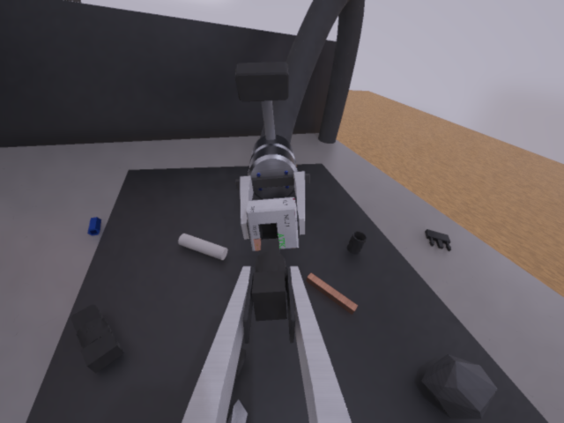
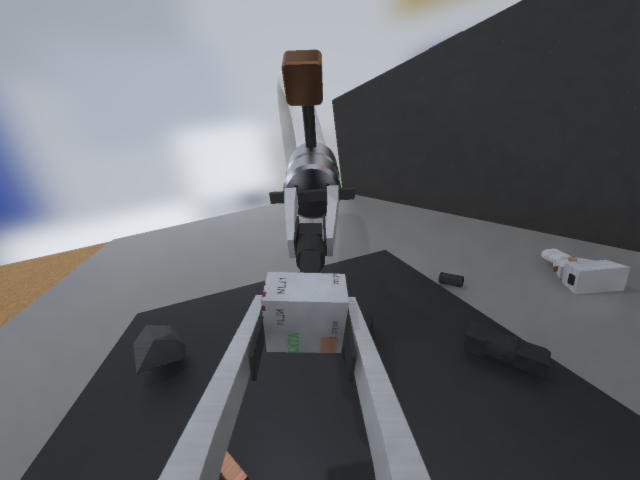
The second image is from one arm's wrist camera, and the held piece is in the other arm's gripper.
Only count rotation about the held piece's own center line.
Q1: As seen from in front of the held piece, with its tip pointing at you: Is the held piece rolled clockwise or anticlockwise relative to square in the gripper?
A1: clockwise
